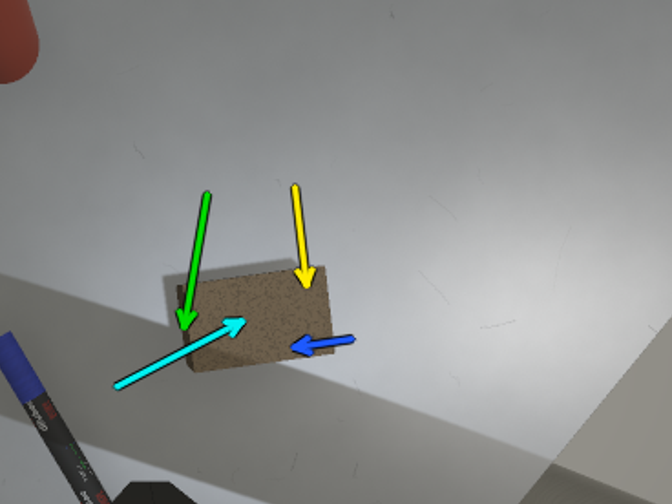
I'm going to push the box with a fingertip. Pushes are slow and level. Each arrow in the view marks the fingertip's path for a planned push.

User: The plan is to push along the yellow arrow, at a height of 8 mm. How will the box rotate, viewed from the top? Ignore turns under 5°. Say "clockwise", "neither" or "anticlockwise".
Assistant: clockwise
